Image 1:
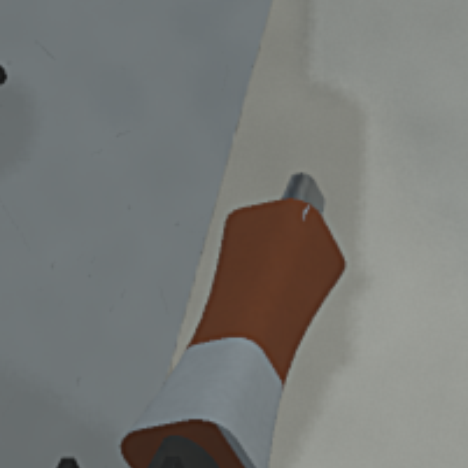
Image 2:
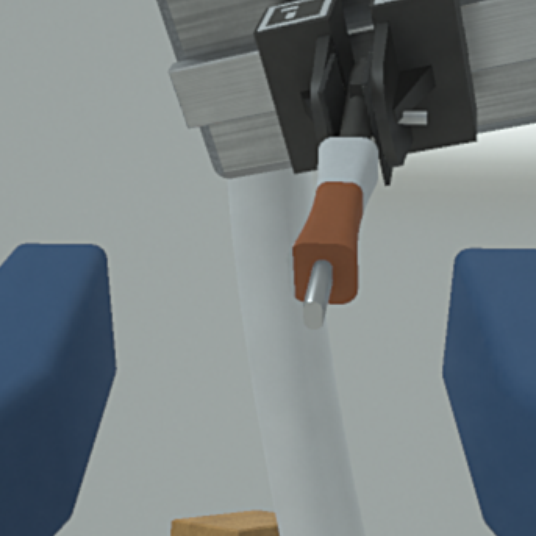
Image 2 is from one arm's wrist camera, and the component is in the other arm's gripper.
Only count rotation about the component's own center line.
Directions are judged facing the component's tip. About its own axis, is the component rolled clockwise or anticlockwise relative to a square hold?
Clockwise
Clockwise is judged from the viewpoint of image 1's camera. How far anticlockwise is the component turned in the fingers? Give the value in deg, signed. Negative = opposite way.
12
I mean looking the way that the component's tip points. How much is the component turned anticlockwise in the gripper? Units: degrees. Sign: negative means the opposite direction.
12
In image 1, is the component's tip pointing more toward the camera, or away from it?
Away
